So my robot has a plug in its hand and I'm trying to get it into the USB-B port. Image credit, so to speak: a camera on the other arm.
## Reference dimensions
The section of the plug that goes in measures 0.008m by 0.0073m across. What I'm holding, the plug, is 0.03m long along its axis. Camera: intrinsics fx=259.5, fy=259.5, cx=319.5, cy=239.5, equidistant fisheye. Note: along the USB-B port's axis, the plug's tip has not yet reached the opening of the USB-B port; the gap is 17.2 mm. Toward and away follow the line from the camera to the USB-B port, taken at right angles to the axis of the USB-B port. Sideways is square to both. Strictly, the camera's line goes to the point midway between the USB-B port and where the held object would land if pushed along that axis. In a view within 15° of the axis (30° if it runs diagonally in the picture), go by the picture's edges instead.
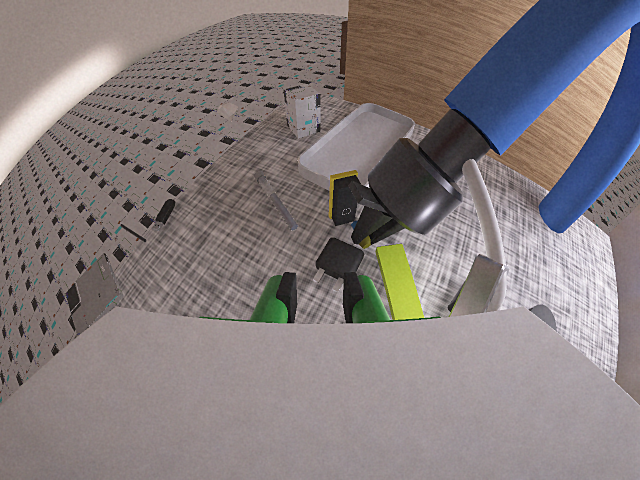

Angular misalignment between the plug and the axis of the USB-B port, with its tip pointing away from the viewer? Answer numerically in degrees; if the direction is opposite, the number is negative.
0
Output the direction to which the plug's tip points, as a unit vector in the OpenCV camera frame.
[-0.31, -0.82, 0.49]
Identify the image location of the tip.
[355, 222]
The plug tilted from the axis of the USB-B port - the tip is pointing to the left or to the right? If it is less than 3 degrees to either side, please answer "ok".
ok
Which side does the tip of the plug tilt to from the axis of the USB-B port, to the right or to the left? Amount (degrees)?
0 degrees
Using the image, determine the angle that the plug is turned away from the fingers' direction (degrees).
93 degrees
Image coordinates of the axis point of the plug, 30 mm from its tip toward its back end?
[366, 245]
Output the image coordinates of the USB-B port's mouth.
[346, 211]
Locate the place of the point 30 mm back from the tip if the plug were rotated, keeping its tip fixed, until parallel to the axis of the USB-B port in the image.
[366, 245]
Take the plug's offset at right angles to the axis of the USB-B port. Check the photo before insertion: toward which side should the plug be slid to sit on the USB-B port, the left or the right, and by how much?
The left, 3.7 mm
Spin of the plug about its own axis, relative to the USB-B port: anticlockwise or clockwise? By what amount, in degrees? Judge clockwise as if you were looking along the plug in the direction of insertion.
Can't tell exactly from this view: somewhere between 79 degrees clockwise and 20 degrees clockwise. A closer look or another angle would help.
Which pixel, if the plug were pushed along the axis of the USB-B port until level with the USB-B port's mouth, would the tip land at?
[349, 210]
